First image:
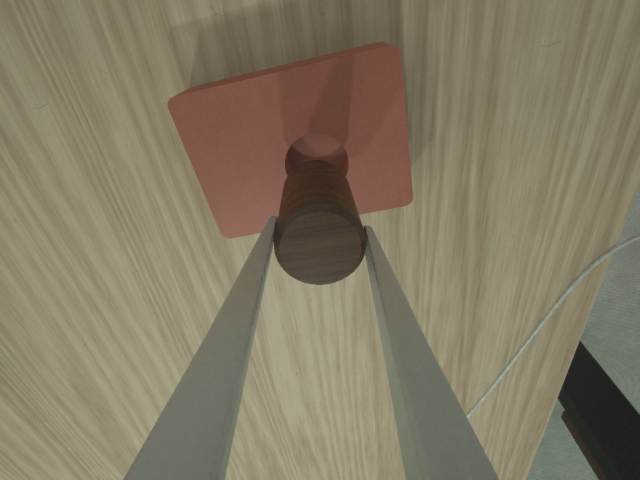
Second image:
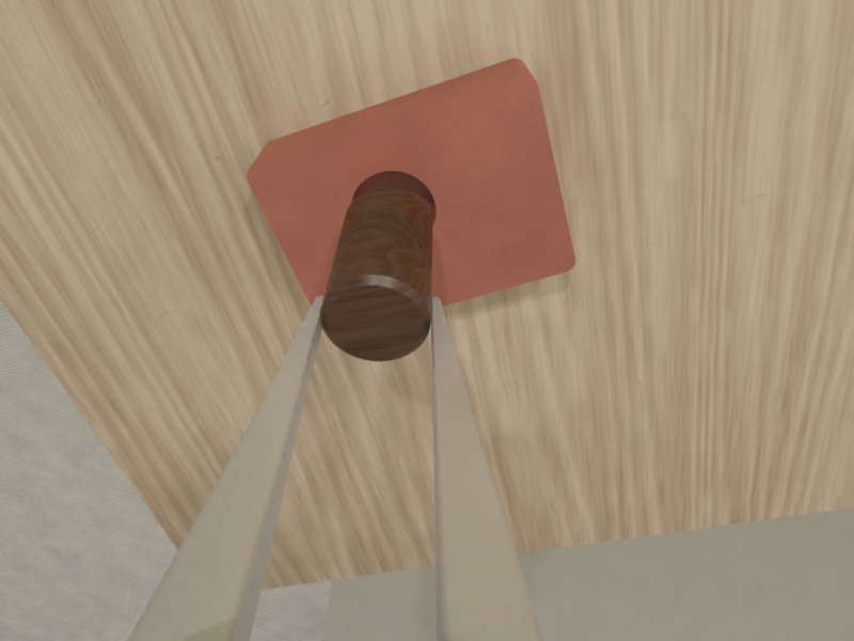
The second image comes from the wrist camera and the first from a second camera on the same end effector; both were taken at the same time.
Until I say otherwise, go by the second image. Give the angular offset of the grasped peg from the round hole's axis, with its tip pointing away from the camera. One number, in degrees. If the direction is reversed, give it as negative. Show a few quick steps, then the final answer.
Tip at [389, 225]
50 mm back along its center line: [376, 311]
If it were straight, that would be at [380, 300]
The difference has a component of 12.5 px further from the camera
At about 2.97 px/mm, that's 12.5 / 2.97 = 4.2 mm
Its rear end leans asin(4.2 / 50) = 5° that way, so its tip points nearer to the camera
=> -5

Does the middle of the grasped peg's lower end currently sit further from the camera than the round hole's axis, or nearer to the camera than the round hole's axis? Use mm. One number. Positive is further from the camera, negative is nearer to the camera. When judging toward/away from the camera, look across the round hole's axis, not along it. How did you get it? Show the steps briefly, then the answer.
The second image: tip at [389, 225], round hole at [393, 212]
The first image: tip at [316, 191], round hole at [316, 165]
Let g be the gap along the axis, d the offset away from the second image's camera, and s the offset to the right in the second image
s ≈ -1.0 mm
In the second image it looks 4.6 mm out along the axis: 0.4 g + 0.92 d = 4.6
In the first image it looks 12.1 mm out along the axis: 0.35 g - 0.92 d - 0.19 s = 12.1
Solving: g = 22.0 mm, d = -4.6 mm
=> -4.6

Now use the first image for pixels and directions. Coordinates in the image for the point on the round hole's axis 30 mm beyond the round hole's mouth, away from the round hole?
[316, 189]

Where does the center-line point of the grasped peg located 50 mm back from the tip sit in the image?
[319, 241]

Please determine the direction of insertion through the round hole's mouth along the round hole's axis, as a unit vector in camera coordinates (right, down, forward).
[0.00, -0.52, 0.85]

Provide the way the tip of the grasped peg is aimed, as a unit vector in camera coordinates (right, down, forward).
[-0.03, -0.45, 0.89]

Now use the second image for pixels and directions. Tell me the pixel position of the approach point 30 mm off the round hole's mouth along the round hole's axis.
[389, 247]

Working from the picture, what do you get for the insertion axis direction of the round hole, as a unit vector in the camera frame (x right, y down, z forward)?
[-0.01, -0.55, 0.83]

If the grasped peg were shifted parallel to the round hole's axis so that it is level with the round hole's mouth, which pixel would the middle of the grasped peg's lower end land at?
[391, 200]

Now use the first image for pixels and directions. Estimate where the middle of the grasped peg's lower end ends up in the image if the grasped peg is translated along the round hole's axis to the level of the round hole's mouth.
[316, 173]

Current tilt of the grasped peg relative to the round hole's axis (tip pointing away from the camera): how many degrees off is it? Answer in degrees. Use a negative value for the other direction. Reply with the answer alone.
5
